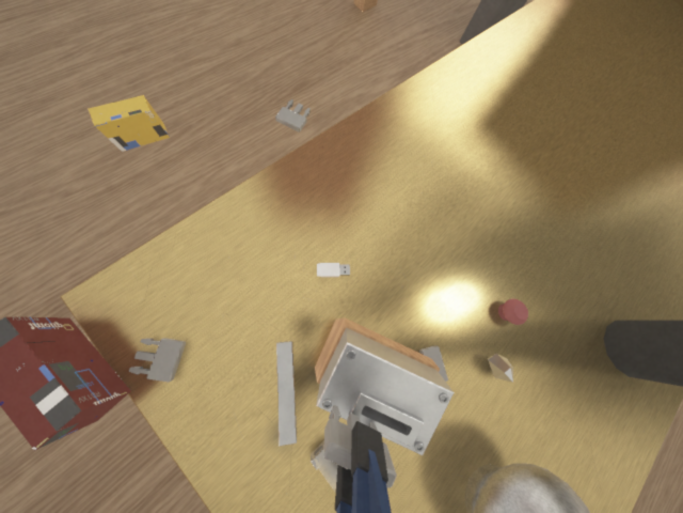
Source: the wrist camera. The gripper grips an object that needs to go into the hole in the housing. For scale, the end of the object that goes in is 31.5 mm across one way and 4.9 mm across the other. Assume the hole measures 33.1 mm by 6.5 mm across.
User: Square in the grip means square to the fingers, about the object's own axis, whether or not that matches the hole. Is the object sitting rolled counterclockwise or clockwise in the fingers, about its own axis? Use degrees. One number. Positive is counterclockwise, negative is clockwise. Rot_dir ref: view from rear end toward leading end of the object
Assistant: 0

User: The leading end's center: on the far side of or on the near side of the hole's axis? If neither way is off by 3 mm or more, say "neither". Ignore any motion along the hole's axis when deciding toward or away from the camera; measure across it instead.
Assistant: near side

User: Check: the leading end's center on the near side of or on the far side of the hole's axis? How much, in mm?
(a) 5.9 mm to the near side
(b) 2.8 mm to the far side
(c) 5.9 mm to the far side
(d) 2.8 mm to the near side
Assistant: a

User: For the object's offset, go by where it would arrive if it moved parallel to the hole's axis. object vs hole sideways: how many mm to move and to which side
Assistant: 20.3 mm, right

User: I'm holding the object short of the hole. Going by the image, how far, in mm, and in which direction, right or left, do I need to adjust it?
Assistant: 20.3 mm, right

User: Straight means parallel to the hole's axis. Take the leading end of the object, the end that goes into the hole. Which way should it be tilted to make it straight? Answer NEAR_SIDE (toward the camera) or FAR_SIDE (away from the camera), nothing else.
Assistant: NEAR_SIDE

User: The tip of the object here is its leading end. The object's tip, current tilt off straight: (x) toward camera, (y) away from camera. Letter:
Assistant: y

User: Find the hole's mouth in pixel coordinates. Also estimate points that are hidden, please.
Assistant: [386, 420]

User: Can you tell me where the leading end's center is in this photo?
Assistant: [352, 418]

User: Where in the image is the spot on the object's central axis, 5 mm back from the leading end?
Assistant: [353, 423]

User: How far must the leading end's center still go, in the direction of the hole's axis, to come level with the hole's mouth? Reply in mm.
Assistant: 1.5 mm

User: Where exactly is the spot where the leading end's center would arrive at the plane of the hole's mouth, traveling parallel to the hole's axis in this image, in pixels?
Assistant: [352, 416]
